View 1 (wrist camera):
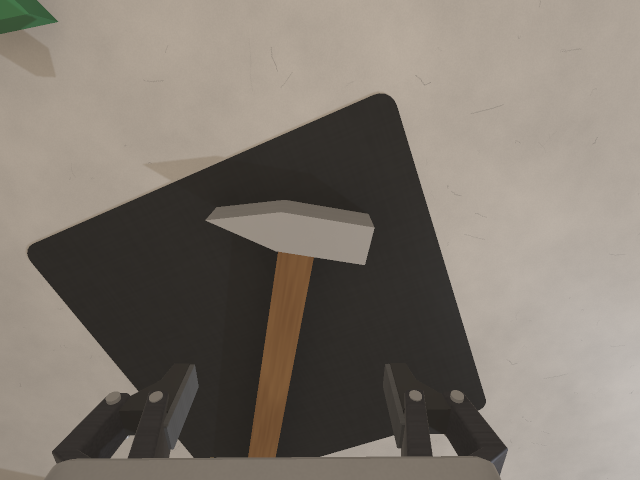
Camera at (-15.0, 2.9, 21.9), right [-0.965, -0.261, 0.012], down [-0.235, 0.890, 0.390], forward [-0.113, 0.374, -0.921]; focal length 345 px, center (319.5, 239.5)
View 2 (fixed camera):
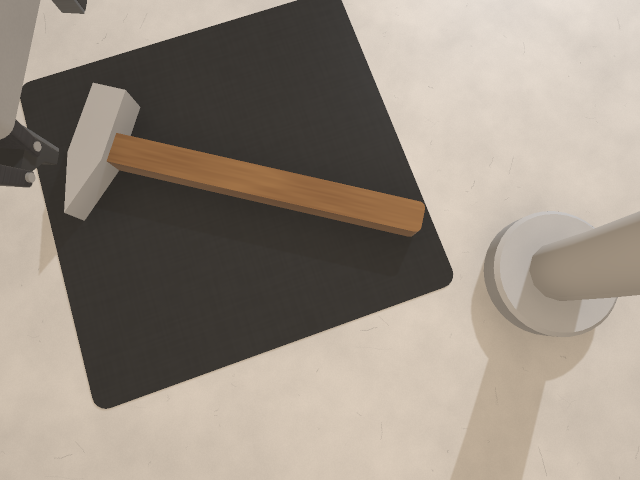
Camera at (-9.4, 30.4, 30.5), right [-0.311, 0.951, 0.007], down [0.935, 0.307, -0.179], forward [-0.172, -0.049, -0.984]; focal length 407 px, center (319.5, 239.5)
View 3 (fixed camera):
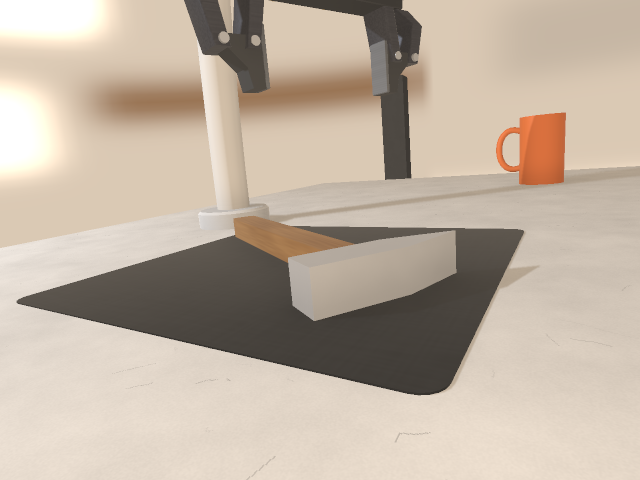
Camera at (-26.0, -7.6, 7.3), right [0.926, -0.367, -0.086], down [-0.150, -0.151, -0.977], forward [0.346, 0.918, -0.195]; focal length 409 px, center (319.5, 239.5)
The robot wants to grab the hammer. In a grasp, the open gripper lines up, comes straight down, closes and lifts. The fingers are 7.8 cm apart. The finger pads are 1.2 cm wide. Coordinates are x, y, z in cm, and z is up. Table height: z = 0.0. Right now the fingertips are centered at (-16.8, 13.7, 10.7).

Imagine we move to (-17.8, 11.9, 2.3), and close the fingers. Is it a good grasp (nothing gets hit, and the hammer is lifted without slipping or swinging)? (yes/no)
no

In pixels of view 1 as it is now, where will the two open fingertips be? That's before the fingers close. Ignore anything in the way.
(259, 256) and (383, 256)

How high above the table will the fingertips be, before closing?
2.3 cm
